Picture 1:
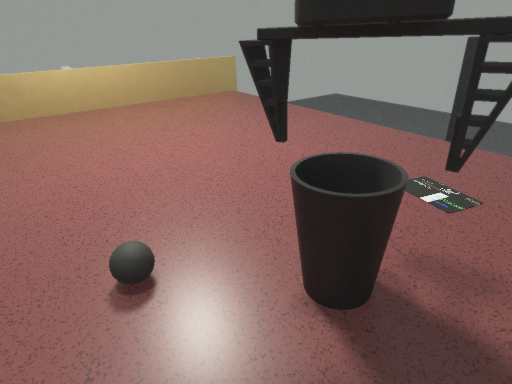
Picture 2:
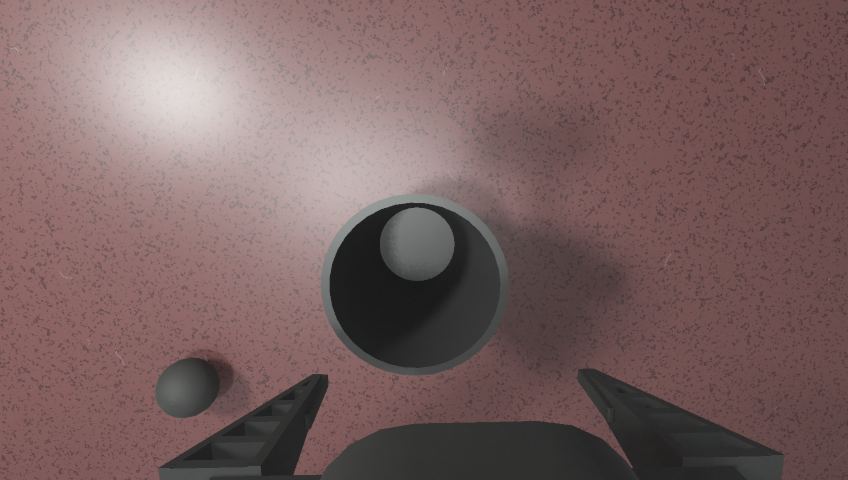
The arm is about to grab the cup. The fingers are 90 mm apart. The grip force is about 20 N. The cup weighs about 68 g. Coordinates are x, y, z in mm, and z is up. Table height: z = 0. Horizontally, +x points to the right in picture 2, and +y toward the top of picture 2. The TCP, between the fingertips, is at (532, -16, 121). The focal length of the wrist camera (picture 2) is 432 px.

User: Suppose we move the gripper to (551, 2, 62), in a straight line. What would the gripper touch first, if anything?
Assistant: The cup

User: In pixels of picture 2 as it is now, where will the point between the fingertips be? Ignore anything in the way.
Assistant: (485, 284)

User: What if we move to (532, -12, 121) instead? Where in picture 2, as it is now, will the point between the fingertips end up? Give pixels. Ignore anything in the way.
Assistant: (455, 367)

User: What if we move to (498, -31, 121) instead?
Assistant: (361, 414)
